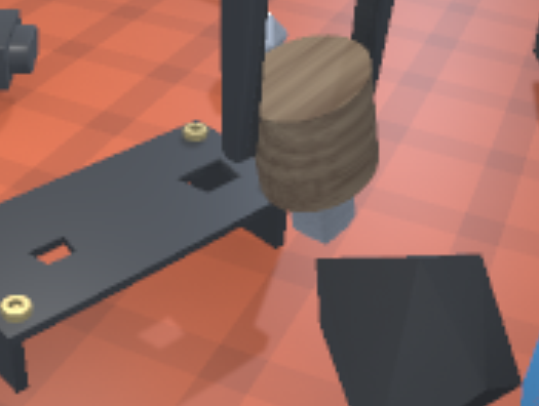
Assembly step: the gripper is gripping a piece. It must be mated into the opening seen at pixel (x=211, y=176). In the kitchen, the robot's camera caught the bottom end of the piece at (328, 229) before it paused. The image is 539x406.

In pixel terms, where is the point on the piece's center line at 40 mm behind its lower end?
(308, 90)

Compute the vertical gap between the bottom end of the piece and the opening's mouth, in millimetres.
2.2 mm

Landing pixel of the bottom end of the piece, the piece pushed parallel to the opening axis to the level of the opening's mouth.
(327, 237)

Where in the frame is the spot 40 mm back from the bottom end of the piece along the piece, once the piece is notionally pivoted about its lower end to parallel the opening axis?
(349, 64)

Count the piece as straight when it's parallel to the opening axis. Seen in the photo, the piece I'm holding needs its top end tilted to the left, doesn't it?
No

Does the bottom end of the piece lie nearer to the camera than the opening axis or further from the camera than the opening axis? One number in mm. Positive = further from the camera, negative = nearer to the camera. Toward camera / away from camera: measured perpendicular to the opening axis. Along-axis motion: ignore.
-20.3

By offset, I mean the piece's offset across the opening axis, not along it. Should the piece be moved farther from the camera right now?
Yes

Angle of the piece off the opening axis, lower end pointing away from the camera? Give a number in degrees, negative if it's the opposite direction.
13

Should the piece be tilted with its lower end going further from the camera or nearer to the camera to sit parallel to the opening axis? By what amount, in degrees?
Nearer, 13°

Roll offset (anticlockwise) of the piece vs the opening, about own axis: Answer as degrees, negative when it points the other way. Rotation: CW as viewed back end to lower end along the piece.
-3
